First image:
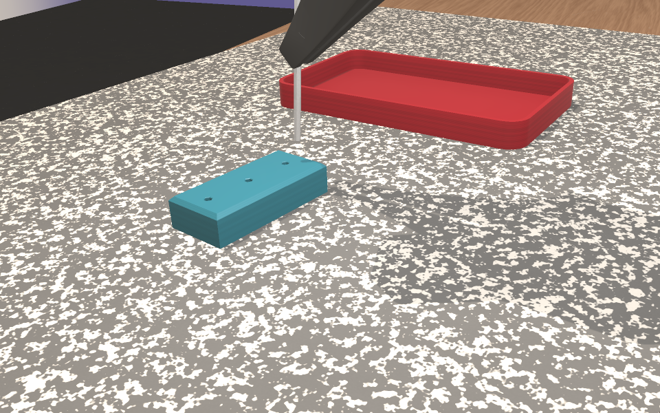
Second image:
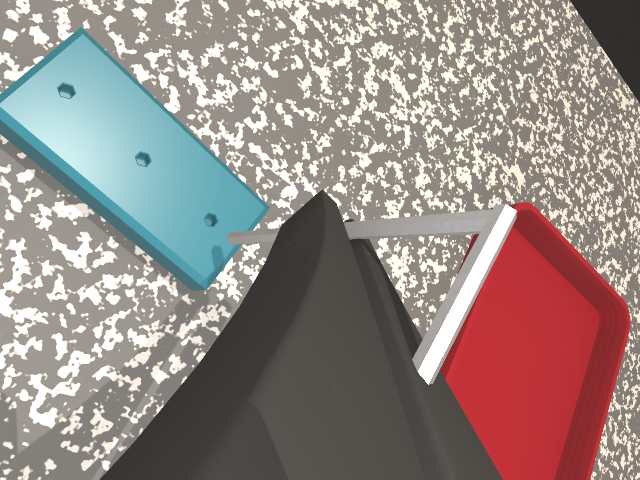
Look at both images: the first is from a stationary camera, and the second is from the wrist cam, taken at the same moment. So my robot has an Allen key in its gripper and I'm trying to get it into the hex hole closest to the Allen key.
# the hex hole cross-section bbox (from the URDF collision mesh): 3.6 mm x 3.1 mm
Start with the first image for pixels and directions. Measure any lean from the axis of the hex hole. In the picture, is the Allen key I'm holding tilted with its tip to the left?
Yes

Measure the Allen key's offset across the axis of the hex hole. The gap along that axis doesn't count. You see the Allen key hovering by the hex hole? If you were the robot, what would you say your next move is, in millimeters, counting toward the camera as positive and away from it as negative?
+1 mm

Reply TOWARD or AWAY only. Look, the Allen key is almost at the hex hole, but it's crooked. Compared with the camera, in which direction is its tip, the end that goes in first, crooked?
TOWARD

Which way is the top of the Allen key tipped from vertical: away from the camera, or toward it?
away

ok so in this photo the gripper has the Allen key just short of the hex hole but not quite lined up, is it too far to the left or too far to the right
too far to the right

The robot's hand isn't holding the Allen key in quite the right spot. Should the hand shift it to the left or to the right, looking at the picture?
It should shift it to the left.

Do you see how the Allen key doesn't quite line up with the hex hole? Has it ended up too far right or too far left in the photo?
It's ended up too far right.
